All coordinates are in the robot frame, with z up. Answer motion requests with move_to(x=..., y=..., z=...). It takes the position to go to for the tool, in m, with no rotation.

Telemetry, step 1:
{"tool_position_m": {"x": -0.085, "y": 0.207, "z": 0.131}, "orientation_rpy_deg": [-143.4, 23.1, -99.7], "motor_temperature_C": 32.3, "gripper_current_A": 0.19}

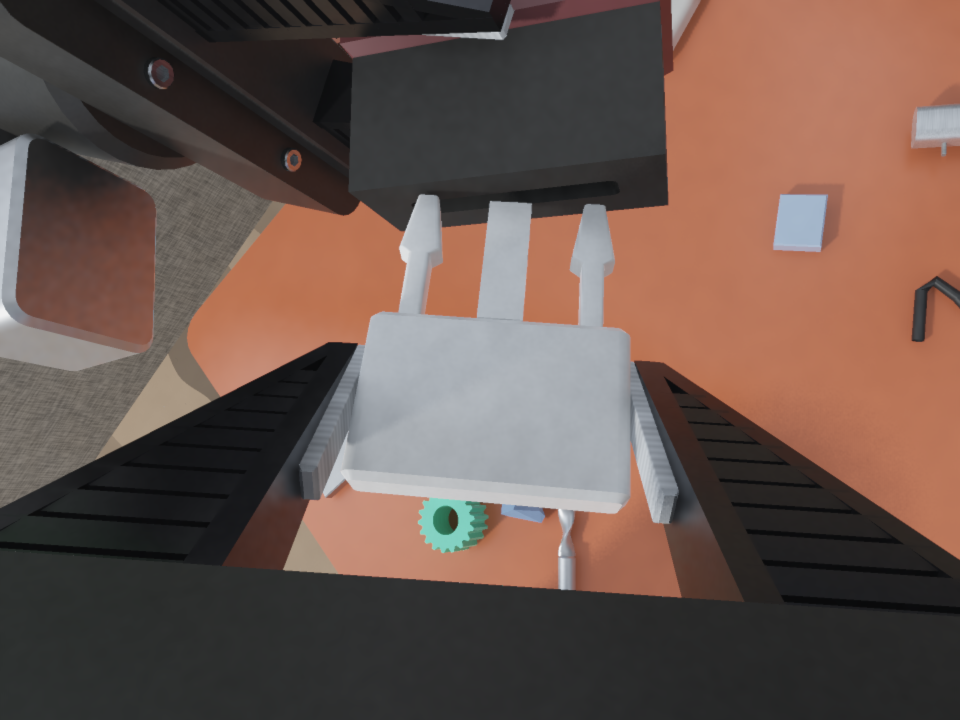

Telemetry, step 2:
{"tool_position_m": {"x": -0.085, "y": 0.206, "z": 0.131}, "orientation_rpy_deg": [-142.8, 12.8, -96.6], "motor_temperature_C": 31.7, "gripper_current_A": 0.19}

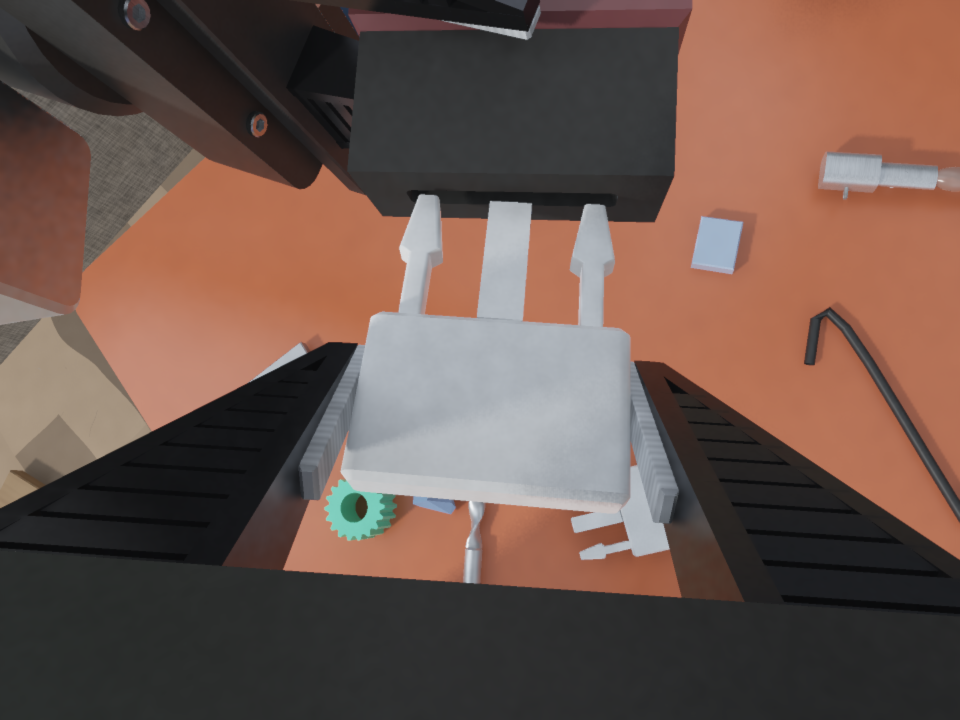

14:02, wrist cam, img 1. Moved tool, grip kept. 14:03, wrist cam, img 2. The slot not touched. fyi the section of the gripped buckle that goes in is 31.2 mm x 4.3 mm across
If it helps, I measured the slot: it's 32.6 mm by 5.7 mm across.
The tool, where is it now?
{"x": -0.085, "y": 0.206, "z": 0.131}
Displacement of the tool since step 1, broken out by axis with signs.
{"x": 0.000, "y": -0.001, "z": 0.000}
